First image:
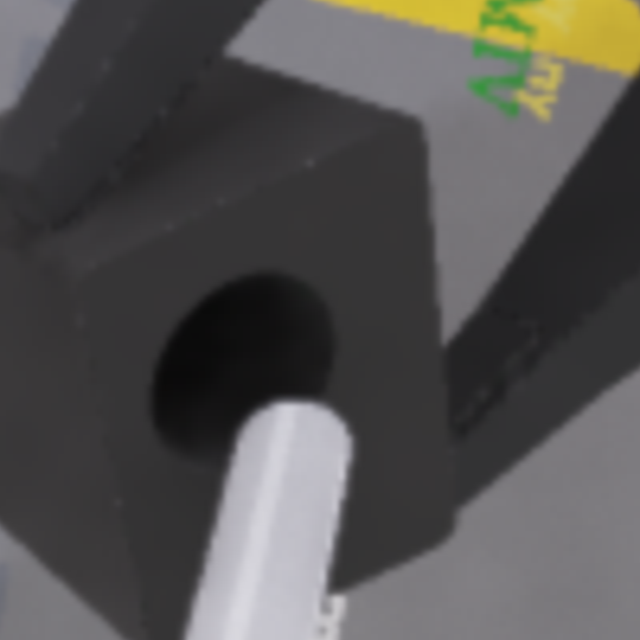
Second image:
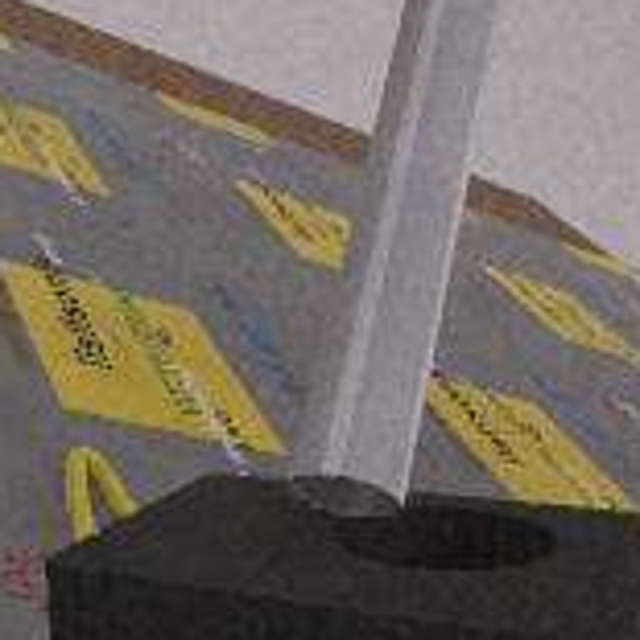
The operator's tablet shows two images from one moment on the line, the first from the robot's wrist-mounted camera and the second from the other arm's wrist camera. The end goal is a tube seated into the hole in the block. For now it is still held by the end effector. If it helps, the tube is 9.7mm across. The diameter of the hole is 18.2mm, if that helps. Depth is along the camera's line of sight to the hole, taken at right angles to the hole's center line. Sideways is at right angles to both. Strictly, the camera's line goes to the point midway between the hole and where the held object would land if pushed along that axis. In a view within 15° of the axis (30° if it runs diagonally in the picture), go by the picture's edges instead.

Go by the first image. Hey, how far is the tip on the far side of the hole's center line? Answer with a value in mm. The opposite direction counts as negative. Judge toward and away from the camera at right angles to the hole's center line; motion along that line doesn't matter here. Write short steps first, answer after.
The first image: tip at (292,450), hole at (243,375)
The second image: tip at (344,497), hole at (441,535)
Let g be the gap along the axis, d the offset away from the first image's camera, and s the offset downward in the first image
s ≈ 3.2 mm
In the first image it looks 7.6 mm out along the axis: 0.6 g + 0.8 d - 0.01 s = 7.6
In the second image it looks 2.9 mm out along the axis: 0.96 g - 0.12 d + 0.26 s = 2.9
Solving: g = 3.1 mm, d = 7.2 mm
Answer: 7.2

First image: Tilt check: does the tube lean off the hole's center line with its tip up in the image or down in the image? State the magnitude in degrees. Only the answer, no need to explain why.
up, 27°

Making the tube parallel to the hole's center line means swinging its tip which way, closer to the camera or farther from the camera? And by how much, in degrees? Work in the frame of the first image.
closer, 26°
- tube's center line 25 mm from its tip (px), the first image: (257,607)
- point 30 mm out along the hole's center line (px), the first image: (446,495)
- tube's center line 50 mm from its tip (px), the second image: (444,46)
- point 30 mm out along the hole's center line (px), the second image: (442,170)
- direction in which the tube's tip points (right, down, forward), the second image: [-0.29, 0.87, -0.40]
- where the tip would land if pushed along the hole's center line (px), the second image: (344,532)
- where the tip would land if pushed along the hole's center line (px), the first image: (274,438)
